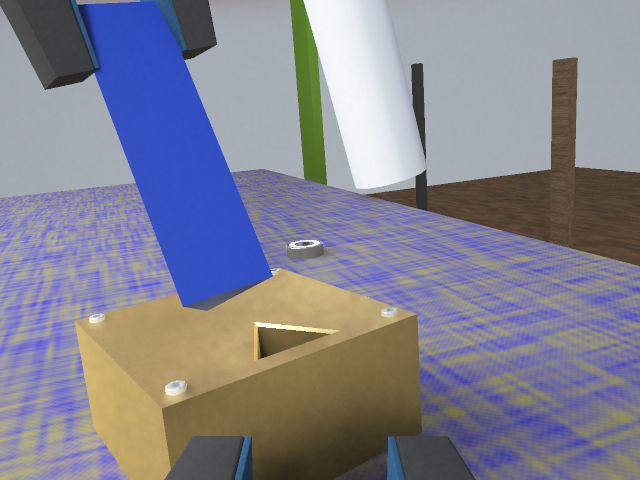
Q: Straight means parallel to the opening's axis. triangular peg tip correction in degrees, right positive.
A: -16

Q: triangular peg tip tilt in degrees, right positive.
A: 16

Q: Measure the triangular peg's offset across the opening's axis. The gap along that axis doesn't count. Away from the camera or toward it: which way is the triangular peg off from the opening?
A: toward

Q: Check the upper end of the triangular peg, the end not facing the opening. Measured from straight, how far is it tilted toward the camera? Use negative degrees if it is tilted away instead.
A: -25°

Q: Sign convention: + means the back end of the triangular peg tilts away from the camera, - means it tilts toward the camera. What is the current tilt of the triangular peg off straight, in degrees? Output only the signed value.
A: +25

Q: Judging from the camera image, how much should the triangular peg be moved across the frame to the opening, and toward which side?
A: 14.3 mm toward the right

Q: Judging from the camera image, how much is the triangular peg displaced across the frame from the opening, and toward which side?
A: 14.3 mm toward the left
